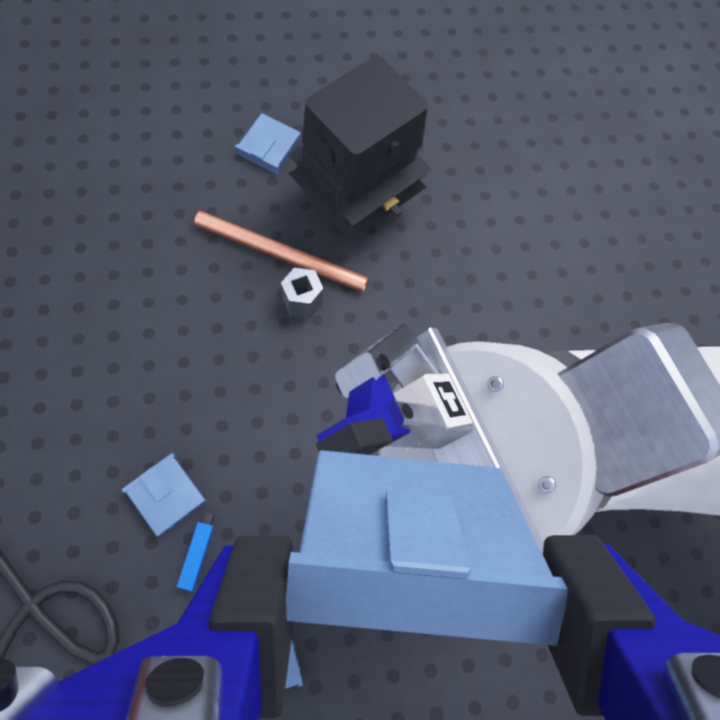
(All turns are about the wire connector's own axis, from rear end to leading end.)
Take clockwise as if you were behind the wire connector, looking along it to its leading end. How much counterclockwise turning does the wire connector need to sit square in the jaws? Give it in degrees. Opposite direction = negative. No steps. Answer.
5.3
